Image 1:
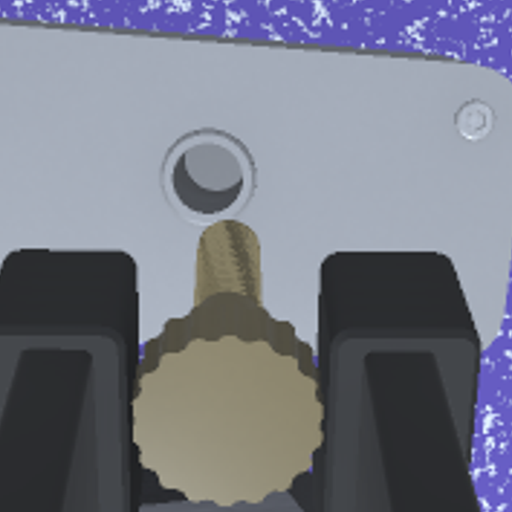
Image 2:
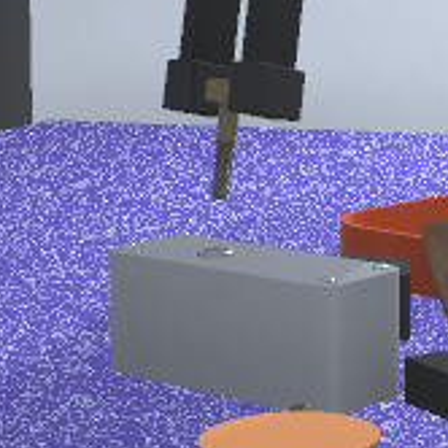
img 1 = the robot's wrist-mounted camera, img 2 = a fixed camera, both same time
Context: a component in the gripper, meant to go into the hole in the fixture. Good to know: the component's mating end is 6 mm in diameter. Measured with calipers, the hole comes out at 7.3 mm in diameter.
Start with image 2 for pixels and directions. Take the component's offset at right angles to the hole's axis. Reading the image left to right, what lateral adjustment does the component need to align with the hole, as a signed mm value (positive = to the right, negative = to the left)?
-1.3 mm

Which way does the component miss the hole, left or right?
right

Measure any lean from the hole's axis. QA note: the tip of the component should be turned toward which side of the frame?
Right

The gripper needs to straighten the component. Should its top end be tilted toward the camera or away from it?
toward

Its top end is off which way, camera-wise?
Away from the camera.

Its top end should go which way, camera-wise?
Toward the camera.

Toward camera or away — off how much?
5.4 mm away from the camera.

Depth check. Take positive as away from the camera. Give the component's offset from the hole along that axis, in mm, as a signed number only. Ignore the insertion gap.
+5.4

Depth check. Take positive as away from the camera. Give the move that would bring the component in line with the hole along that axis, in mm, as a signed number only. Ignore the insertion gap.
-5.4
